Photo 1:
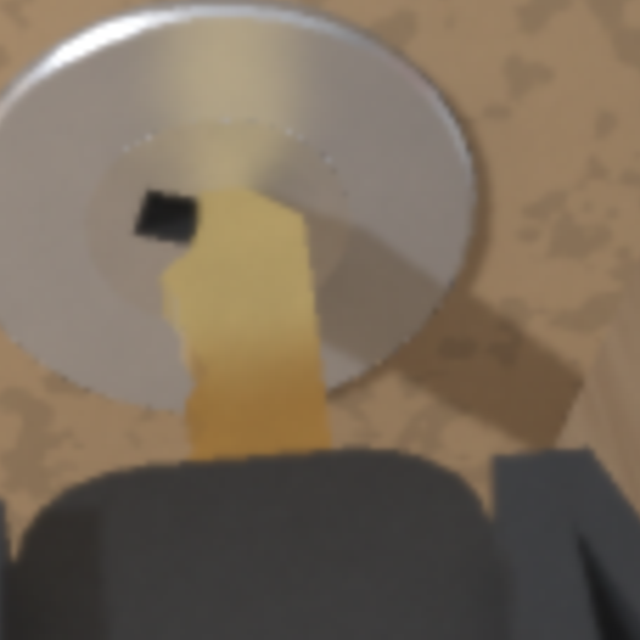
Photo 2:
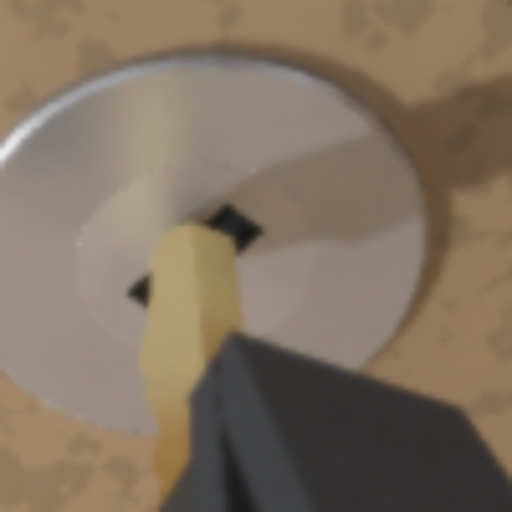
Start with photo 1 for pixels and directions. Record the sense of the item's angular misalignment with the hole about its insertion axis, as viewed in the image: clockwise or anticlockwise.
anticlockwise
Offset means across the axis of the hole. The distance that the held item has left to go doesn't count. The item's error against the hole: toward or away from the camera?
Toward
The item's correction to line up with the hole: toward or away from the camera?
Away
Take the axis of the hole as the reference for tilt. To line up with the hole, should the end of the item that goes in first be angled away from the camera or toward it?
toward
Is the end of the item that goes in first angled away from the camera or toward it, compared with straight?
away
